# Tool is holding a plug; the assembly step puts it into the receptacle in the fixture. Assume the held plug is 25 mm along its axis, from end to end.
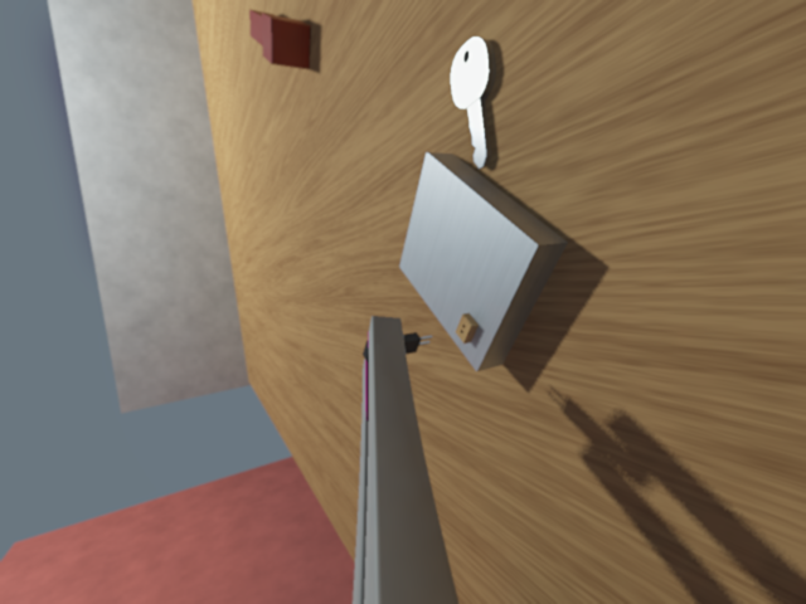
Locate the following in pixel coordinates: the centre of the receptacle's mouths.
(462, 329)
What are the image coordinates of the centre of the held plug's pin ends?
(430, 339)
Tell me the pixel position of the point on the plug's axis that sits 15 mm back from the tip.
(393, 346)
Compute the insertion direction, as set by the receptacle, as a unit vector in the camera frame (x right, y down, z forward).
[0.87, -0.14, 0.47]
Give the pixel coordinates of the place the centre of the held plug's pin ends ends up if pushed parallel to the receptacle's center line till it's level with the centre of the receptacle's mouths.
(457, 334)
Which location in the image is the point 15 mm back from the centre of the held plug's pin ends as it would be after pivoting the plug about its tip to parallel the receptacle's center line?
(391, 347)
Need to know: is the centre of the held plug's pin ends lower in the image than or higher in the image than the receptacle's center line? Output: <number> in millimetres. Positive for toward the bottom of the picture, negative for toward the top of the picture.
1
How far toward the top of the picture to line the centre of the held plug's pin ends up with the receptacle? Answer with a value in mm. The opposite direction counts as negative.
1
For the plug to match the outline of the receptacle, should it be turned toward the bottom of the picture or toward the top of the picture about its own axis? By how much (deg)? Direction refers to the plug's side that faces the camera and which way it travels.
Unclear from this view: somewhere between 44° up and 10° down. A closer look or another angle would help.
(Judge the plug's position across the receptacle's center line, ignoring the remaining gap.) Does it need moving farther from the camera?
No.
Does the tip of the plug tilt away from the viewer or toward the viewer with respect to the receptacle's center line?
Away
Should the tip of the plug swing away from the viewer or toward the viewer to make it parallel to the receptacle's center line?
Toward
